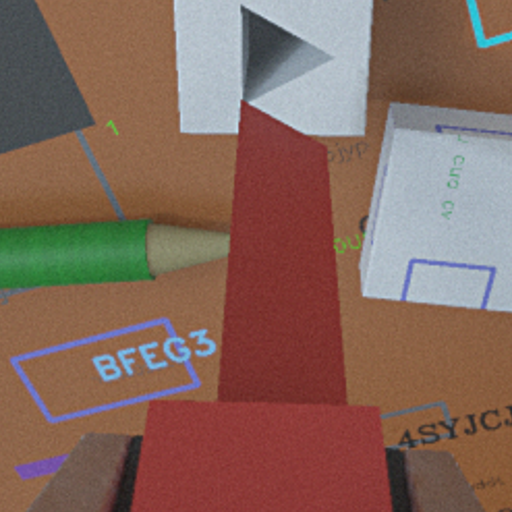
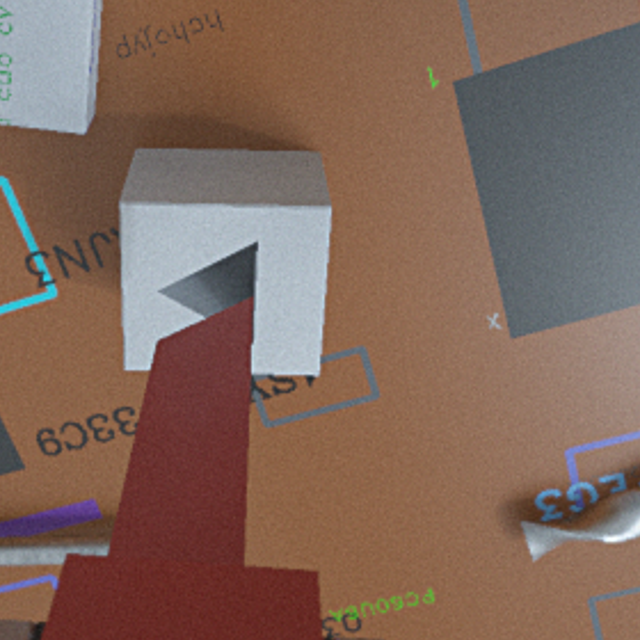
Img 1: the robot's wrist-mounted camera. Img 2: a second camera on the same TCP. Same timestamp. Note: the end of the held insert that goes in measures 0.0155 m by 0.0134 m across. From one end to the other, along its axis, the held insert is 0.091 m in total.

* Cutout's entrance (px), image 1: [272, 57]
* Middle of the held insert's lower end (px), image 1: [269, 144]
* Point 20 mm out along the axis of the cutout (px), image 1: [269, 106]
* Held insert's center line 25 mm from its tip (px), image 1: [266, 240]
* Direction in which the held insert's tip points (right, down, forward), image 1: [0.01, -0.55, 0.84]
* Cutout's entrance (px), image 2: [222, 293]
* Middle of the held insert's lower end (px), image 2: [218, 344]
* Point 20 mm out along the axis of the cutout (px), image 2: [220, 349]
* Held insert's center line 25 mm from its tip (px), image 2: [210, 432]
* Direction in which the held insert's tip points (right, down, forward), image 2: [0.07, -0.43, 0.90]
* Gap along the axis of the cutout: 25.6 mm
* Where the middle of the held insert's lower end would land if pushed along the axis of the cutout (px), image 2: [222, 271]
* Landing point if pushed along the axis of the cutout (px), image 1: [273, 77]
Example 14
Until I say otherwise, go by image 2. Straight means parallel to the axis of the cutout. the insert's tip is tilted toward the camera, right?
no
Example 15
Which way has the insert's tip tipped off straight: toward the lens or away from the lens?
Away from the lens, by 2°.
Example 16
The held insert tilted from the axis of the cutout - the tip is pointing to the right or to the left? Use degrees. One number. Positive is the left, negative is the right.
-1
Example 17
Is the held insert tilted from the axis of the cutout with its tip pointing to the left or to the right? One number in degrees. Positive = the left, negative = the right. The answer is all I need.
-1
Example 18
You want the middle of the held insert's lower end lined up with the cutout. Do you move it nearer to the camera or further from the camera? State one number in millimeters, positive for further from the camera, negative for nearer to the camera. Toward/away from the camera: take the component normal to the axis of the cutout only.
3.8
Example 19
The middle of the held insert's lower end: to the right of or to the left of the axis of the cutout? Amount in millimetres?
Left, 0.2 mm
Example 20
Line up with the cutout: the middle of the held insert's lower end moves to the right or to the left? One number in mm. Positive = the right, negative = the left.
0.2
